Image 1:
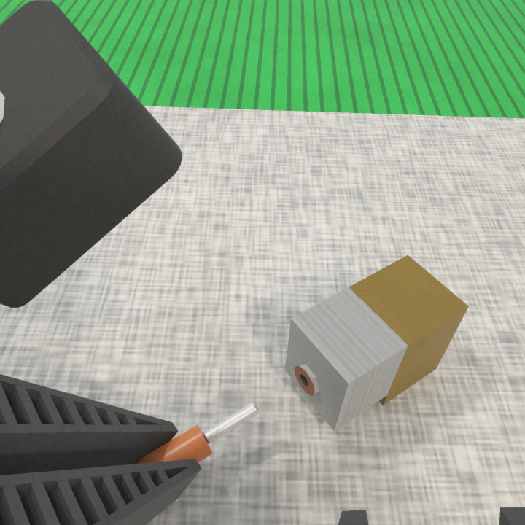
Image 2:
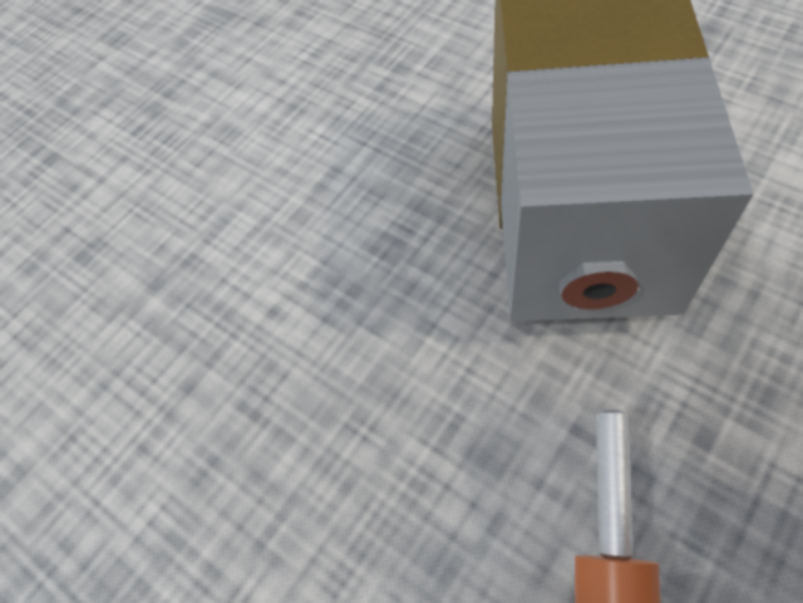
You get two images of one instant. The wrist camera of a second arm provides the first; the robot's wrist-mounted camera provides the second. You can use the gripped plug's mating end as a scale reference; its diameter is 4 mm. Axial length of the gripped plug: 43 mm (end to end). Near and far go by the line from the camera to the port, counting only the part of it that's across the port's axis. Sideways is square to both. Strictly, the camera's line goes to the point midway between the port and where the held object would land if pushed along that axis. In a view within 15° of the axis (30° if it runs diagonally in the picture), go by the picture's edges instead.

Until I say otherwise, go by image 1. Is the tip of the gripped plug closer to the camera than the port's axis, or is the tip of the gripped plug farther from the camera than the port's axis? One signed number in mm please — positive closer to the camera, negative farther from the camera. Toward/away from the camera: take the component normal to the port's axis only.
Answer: -0.4

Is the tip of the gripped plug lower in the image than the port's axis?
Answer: No

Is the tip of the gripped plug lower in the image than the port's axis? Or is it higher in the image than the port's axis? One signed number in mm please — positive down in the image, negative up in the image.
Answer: -0.7

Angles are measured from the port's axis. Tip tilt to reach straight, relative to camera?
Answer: 13° away from the camera.

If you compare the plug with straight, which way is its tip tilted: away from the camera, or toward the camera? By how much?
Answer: Toward the camera, 13 degrees
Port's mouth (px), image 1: [304, 380]
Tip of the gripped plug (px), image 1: [256, 407]
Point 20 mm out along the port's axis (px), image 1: [252, 412]
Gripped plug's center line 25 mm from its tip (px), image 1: [184, 451]
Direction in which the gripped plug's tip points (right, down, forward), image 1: [0.86, -0.47, 0.20]
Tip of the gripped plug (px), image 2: [612, 410]
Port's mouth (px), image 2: [599, 291]
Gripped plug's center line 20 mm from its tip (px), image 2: [616, 577]
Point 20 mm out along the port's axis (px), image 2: [621, 426]
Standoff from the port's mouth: 17.9 mm
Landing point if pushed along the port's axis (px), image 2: [593, 291]
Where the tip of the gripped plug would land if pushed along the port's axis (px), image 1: [302, 378]

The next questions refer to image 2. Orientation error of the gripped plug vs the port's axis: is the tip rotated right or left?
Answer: Right

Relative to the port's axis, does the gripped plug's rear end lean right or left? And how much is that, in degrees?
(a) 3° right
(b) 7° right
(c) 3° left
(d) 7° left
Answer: d
